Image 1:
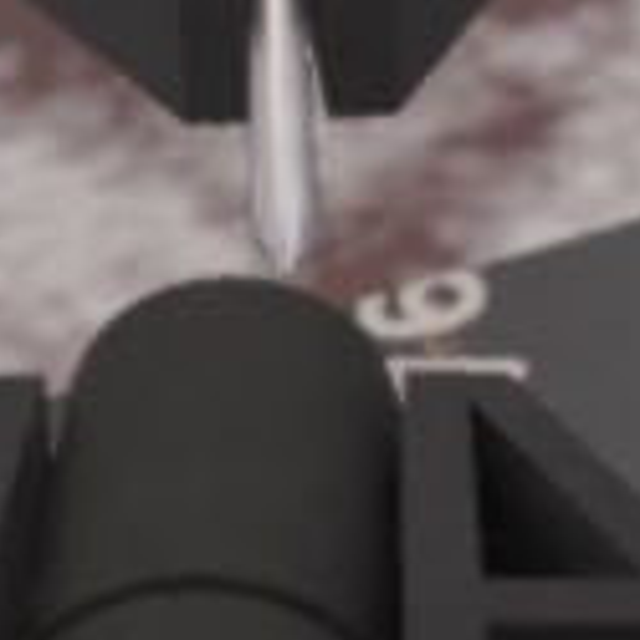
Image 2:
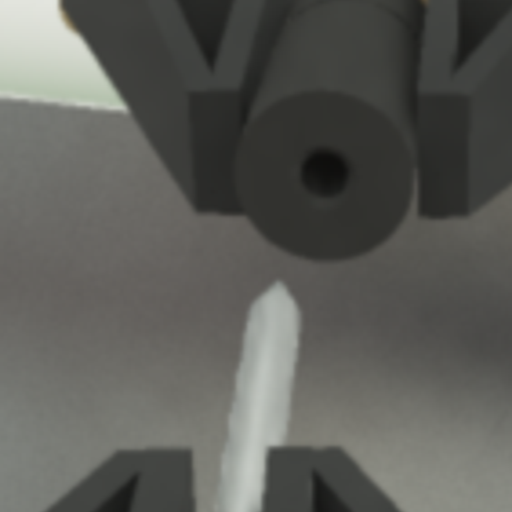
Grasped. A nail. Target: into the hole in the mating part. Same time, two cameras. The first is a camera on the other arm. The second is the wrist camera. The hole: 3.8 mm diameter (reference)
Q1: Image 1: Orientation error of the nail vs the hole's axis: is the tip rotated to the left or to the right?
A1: Right

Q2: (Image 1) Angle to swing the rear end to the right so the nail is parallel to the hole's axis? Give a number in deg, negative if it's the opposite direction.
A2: 3

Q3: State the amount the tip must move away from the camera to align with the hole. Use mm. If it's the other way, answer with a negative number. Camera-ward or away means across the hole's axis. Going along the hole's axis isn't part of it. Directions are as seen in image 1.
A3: -1.1
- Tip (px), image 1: [287, 276]
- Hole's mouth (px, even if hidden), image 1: [234, 424]
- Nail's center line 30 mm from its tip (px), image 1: [278, 38]
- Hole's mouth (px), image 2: [323, 178]
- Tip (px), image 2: [279, 284]
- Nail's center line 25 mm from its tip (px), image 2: [251, 471]
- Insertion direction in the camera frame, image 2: [0.08, -0.53, 0.84]
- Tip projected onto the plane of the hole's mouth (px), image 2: [303, 193]
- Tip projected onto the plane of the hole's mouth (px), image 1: [275, 450]
